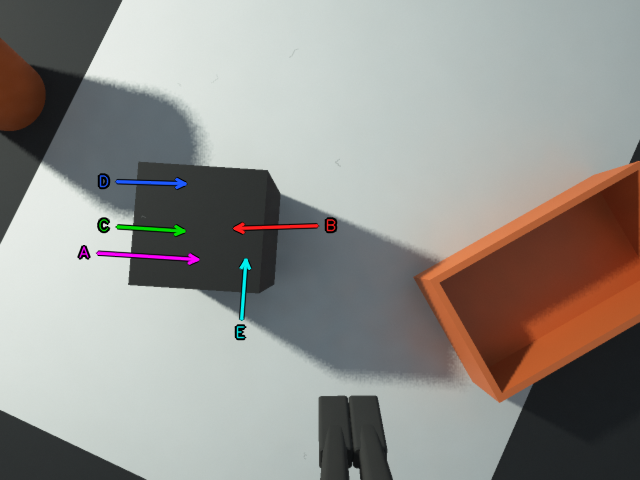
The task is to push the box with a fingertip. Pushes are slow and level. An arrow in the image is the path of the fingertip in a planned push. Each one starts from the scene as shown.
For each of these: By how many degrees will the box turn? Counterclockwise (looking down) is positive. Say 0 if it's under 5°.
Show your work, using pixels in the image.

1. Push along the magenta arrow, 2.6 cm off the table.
Center of mass: [216, 232]
Path: [98, 253] to [197, 259]
Looking along the push, its line passes 1.7 cm right of the center of mass.
Pushing on the right turns it counterclockwise.
Answer: 25

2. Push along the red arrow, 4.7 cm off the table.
Center of mass: [216, 232]
Path: [316, 225] to [235, 228]
Looking along the push, its line passes 0.1 cm right of the center of mass.
That leaves almost no lever to turn it.
Answer: 0
